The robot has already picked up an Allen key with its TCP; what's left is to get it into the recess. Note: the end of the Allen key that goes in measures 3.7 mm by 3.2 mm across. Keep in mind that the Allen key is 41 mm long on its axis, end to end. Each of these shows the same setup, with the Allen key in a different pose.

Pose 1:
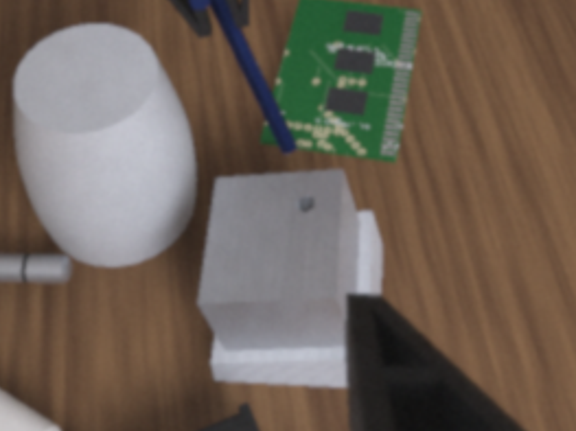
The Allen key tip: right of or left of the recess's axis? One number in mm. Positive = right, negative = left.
+0.9

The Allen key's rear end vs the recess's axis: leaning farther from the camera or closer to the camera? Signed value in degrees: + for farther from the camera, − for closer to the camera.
+24.2

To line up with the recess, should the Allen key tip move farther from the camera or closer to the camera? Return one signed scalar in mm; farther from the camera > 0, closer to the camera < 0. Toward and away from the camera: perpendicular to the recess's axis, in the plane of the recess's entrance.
-0.9

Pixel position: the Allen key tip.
(290, 149)

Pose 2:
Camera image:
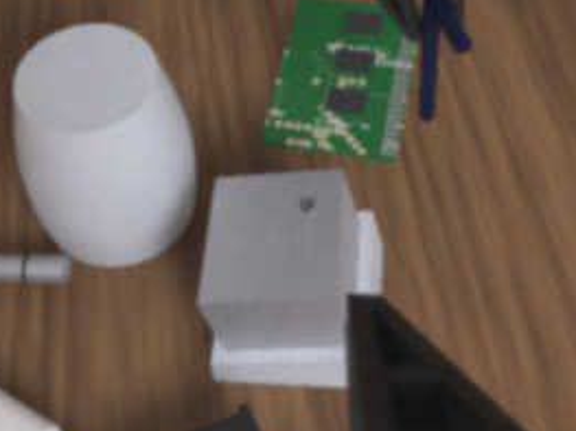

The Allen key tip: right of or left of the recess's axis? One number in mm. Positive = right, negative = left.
+29.3

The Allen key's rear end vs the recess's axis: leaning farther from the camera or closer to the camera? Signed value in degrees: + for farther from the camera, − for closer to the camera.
-5.4

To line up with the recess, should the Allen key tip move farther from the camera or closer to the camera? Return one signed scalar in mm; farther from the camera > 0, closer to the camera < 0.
-13.0

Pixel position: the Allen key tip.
(426, 116)

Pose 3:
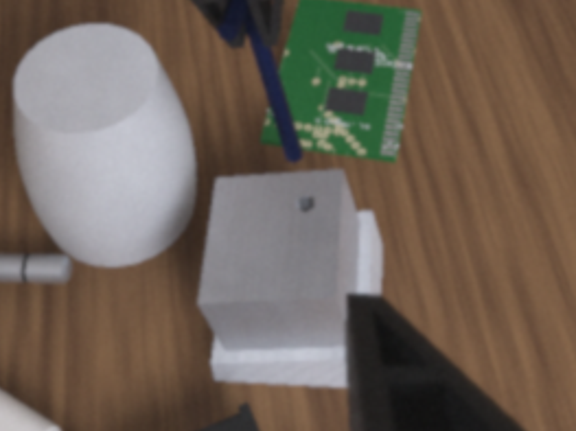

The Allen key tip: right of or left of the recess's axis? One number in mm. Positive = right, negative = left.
+1.3

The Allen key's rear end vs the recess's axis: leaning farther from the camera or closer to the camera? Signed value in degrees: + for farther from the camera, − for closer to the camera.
+13.0

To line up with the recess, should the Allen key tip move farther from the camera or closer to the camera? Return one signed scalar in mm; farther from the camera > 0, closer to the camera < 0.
+0.4

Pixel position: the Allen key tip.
(295, 157)

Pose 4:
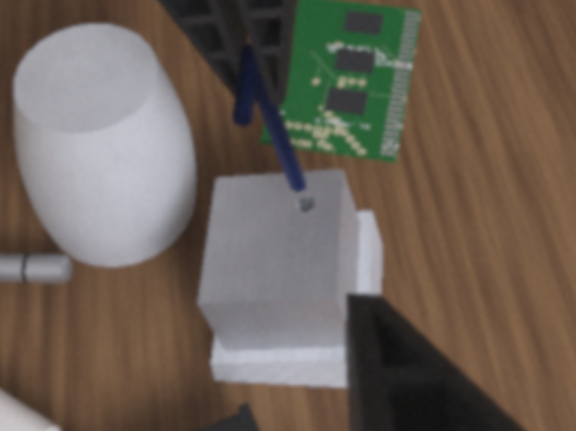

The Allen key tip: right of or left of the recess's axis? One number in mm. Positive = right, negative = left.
0.0

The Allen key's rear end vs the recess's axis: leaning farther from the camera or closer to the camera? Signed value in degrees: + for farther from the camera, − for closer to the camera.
0.0

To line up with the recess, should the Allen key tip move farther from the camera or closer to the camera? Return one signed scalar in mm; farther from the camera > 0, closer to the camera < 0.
0.0

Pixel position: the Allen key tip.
(298, 186)

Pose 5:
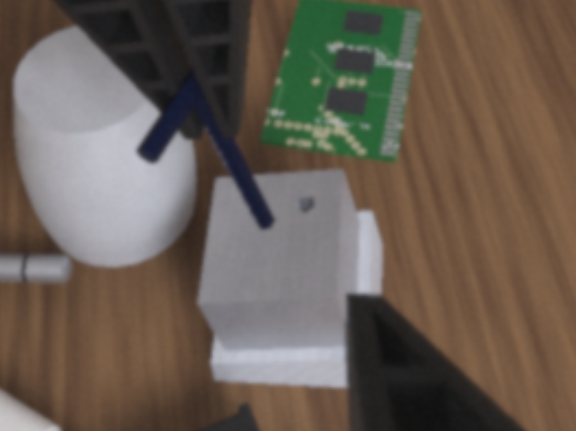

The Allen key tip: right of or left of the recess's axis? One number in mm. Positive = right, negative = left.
-8.3

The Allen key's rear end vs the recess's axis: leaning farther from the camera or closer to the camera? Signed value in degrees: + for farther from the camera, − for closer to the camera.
-0.1

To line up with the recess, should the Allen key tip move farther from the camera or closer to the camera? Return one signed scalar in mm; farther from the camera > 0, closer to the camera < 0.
+18.4

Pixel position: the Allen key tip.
(266, 222)

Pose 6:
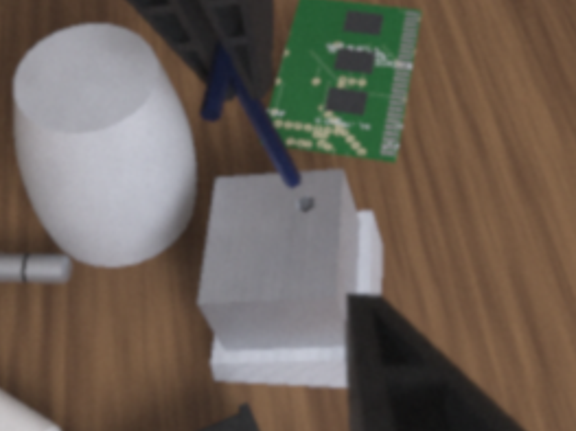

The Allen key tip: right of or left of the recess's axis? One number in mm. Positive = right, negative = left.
-0.6

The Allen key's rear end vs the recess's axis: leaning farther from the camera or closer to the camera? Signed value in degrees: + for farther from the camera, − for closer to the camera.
+2.0

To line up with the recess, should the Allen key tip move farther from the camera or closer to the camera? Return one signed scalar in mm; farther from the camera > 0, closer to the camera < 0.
+1.7

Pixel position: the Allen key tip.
(294, 181)

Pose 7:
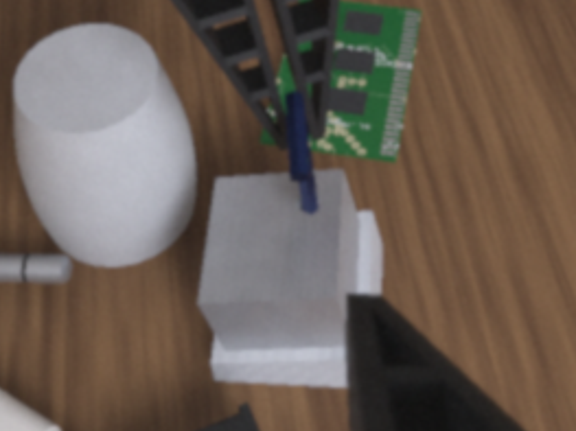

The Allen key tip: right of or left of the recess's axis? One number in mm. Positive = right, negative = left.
+0.8

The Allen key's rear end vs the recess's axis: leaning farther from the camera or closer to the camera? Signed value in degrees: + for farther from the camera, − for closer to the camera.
-10.1

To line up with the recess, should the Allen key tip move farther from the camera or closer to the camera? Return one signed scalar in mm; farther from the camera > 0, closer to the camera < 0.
+4.3

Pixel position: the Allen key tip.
(311, 207)

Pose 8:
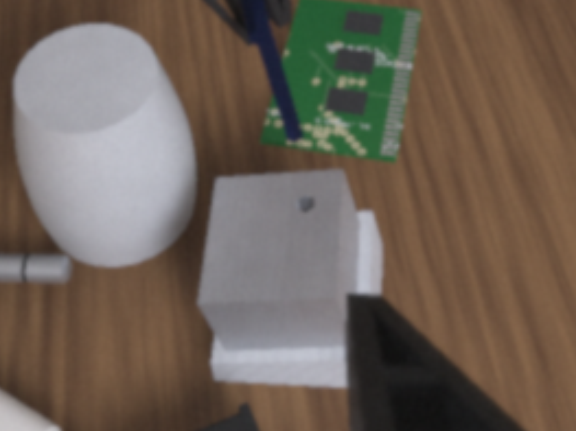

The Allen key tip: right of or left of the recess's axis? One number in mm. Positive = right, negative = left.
+2.7

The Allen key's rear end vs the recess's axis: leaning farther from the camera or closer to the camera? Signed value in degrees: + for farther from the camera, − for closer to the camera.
+2.4

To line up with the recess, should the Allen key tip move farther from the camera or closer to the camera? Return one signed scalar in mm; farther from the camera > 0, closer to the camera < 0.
+1.2

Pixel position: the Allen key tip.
(295, 136)
